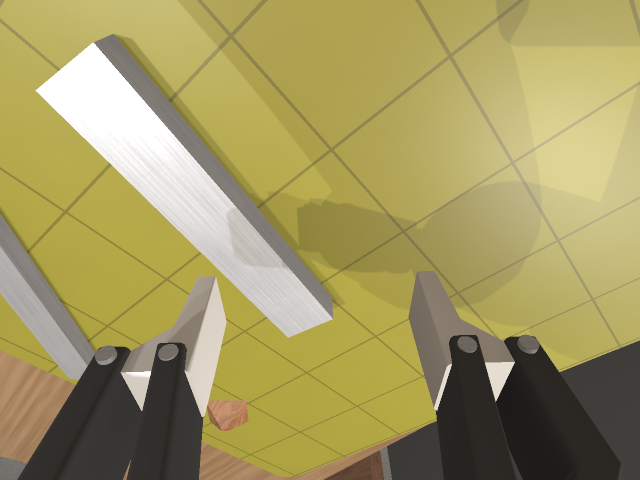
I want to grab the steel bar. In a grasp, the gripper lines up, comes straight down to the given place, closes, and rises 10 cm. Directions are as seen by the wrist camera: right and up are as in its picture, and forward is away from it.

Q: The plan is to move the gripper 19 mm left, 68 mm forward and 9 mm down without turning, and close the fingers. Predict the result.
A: The fingers miss it, and close on air.

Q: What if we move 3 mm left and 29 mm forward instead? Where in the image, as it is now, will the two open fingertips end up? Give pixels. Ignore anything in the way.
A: (233, 289) and (387, 285)

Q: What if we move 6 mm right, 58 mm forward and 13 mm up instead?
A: (264, 254) and (395, 251)

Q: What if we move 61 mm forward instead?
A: (254, 280) and (382, 277)

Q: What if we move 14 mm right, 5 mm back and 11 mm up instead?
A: (264, 266) and (462, 261)

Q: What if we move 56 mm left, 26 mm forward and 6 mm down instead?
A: (96, 305) and (254, 302)

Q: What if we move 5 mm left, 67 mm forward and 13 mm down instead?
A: (246, 306) and (370, 303)
